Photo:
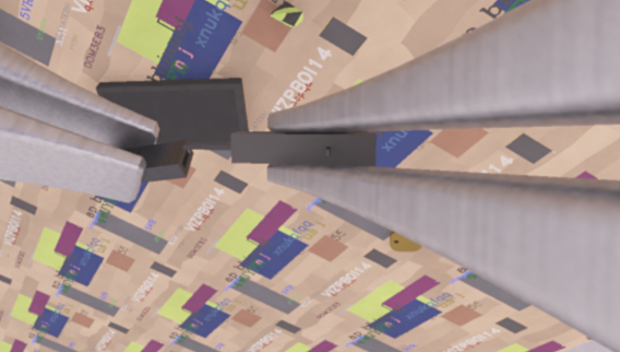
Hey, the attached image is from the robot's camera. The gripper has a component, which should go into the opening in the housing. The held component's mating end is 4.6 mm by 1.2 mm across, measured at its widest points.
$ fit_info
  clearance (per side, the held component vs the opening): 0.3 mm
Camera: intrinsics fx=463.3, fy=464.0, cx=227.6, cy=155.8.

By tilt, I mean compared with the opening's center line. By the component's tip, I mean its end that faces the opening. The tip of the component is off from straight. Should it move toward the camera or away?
away

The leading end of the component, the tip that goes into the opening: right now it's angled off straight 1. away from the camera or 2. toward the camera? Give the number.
2

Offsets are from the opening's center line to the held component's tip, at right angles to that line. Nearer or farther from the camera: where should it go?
farther

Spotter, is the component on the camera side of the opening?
Yes

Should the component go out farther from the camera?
Yes

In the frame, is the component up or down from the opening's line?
It's up from the line in the frame.

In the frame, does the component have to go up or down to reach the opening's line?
It has to go down in the frame.

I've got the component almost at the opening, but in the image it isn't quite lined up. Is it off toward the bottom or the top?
top

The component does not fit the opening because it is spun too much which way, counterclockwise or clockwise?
clockwise

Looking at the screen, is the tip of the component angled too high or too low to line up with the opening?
Too high

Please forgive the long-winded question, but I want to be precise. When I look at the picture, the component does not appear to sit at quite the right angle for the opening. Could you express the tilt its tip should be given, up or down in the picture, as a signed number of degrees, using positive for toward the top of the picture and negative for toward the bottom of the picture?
-9°
